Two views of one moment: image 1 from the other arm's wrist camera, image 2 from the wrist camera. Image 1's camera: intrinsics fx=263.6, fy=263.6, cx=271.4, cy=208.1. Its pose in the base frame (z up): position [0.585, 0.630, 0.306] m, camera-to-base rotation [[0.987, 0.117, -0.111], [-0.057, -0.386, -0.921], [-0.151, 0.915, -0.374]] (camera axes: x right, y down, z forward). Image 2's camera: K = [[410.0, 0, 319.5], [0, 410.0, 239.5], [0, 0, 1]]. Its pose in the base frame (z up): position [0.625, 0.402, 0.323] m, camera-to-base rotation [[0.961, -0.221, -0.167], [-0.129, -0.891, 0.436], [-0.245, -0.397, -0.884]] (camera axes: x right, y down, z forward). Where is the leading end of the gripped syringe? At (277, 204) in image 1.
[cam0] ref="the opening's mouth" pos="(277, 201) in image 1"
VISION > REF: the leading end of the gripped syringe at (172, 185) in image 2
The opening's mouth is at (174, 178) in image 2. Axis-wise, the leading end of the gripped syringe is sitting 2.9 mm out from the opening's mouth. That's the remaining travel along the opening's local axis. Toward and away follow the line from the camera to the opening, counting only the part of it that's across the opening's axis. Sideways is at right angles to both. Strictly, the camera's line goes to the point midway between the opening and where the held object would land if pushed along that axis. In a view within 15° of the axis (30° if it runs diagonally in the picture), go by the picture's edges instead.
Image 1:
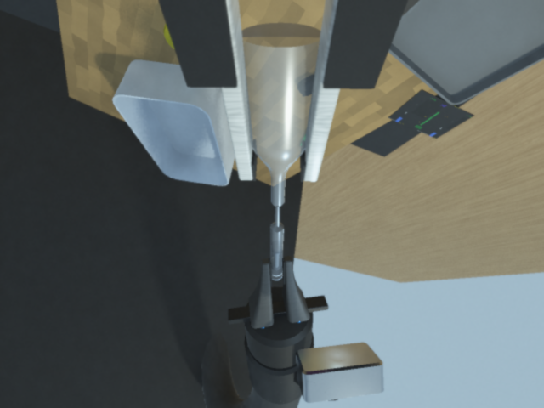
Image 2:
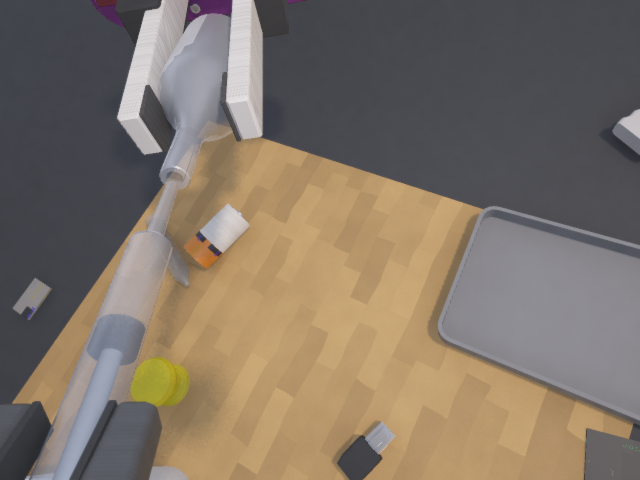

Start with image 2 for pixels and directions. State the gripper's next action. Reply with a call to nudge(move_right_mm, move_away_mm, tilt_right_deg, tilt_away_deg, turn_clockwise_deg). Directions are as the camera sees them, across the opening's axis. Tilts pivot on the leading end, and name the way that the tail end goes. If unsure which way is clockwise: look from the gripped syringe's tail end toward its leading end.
nudge(-0.1, -0.2, 0, 0, 0)
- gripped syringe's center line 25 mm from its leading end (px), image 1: (277, 228)
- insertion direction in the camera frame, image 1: [0.00, -0.68, -0.74]
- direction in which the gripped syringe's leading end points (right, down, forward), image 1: [0.00, -0.68, -0.74]
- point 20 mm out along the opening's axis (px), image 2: (157, 226)
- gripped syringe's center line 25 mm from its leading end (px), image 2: (149, 250)
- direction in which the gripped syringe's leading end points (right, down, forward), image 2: [-0.04, -0.70, 0.71]
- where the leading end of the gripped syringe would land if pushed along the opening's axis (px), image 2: (174, 179)
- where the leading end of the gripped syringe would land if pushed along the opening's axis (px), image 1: (277, 201)
